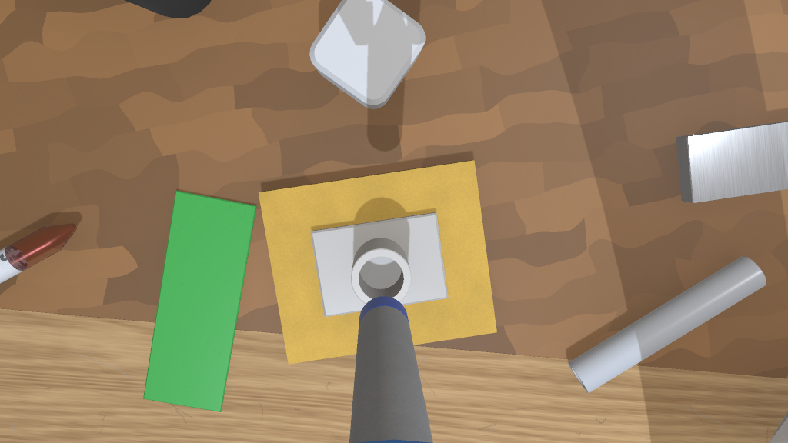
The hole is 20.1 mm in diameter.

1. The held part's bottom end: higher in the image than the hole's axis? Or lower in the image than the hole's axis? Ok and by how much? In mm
Higher, 0.8 mm

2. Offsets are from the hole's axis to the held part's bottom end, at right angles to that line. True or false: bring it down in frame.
True
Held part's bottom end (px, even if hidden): (383, 319)
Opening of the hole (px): (381, 278)
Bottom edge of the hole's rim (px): (381, 300)
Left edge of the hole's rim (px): (358, 278)
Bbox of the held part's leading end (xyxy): [362, 298, 404, 339]
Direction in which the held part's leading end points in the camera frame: [-0.03, -0.12, 0.99]
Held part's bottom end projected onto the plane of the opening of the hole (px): (381, 276)
